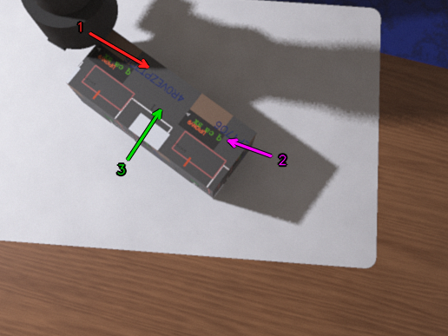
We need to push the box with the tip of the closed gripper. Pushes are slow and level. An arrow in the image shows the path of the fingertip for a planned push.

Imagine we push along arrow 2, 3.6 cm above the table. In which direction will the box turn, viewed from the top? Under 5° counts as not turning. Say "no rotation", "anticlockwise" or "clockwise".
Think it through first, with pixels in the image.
The push goes from [270, 156] to [229, 140].
In the image, it goes mostly left.
The center of mass is at [163, 116].
The push's line passes through the center of mass.
Pushing left, through the center of mass, slides it with almost no turn.
Answer: no rotation
